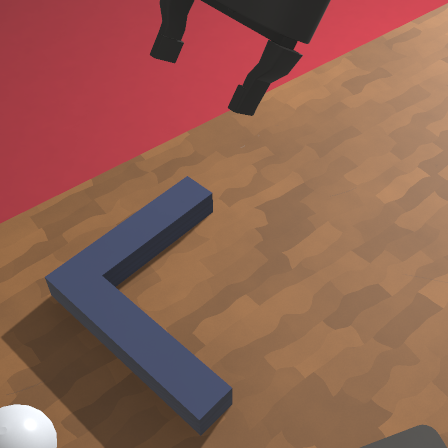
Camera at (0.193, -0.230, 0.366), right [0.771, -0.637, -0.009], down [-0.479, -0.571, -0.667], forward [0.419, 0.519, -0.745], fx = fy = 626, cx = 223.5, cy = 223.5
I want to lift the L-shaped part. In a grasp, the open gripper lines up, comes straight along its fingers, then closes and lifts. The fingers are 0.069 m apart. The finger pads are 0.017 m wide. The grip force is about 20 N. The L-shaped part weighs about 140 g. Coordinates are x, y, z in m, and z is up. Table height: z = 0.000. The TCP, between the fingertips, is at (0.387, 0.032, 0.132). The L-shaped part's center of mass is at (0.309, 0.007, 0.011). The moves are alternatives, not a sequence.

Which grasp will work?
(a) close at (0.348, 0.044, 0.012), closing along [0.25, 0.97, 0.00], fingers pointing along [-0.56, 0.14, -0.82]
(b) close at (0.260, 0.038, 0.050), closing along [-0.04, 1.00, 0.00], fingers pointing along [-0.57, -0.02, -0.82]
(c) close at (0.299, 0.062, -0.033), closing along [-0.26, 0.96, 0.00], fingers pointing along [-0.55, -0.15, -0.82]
(a)
